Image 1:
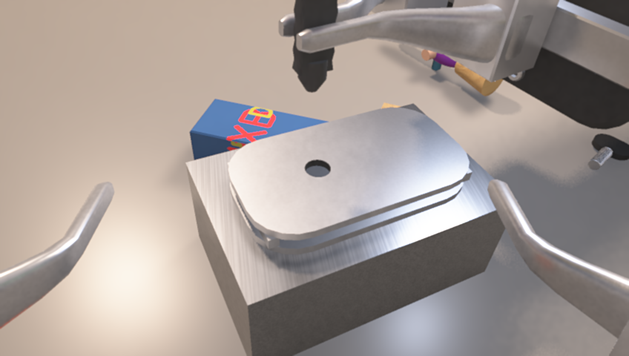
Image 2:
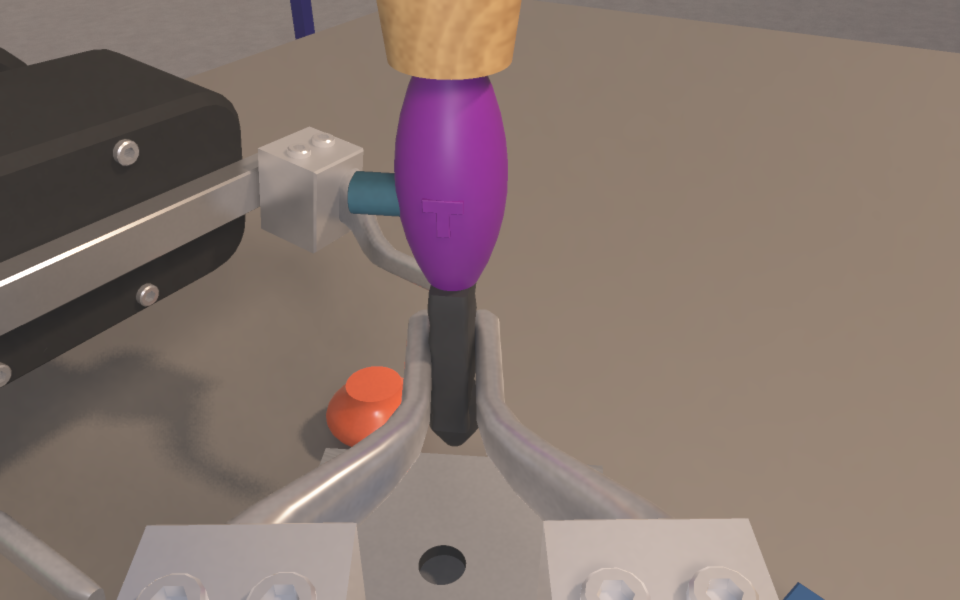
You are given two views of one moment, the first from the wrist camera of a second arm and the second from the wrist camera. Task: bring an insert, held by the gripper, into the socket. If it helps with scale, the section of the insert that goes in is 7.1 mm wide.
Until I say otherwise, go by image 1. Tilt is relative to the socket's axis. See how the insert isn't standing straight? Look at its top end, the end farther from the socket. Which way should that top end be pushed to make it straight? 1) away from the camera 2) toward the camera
2
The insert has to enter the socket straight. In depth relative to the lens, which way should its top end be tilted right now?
Toward the lens
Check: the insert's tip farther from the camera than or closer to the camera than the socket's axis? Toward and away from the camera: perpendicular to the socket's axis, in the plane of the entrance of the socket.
farther
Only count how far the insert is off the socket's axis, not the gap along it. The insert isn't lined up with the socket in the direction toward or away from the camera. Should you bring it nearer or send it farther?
Nearer
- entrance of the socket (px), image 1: (317, 168)
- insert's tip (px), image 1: (311, 89)
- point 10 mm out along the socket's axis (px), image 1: (319, 140)
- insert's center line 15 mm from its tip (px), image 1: (314, 31)
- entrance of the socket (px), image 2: (442, 564)
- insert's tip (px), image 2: (454, 438)
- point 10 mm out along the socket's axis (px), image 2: (439, 520)
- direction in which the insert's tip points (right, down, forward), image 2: [-0.01, 0.82, 0.57]
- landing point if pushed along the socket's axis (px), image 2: (460, 555)
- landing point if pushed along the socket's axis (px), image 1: (307, 164)
